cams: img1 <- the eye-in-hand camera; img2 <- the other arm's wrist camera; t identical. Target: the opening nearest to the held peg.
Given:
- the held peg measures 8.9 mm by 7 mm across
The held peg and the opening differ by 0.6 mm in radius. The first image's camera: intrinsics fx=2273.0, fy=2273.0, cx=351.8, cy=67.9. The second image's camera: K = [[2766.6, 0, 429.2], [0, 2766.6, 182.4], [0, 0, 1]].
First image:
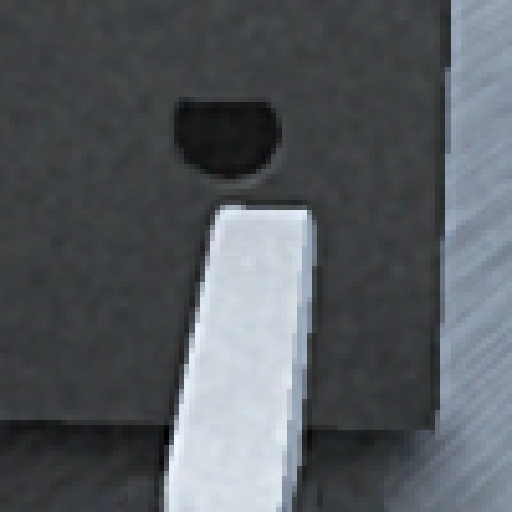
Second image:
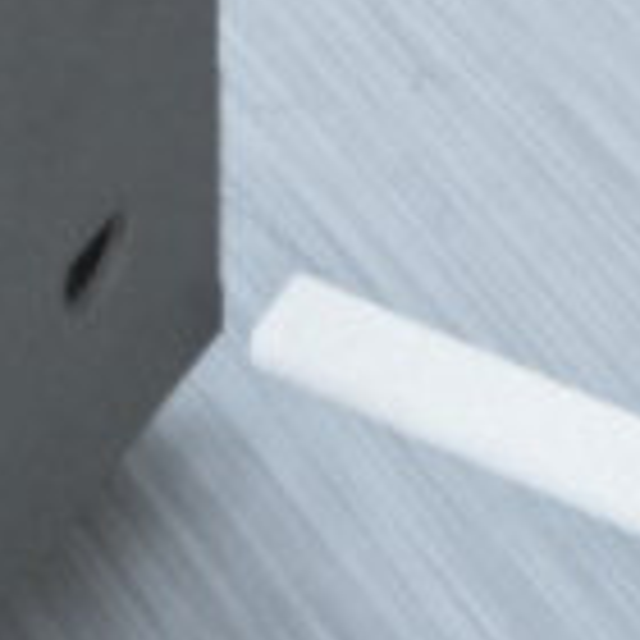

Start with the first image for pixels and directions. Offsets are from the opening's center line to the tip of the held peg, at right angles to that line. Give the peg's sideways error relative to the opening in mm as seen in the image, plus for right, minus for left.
+5.0 mm

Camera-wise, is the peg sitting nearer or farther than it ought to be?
farther
